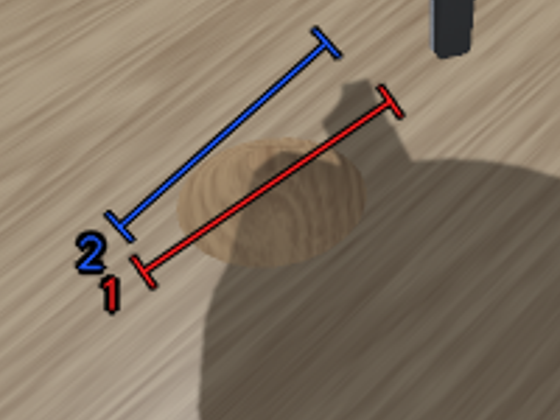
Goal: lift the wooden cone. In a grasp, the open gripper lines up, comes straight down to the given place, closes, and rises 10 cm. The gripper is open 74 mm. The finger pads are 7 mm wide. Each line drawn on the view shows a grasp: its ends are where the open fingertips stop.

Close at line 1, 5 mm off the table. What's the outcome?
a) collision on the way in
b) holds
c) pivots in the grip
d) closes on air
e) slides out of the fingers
e
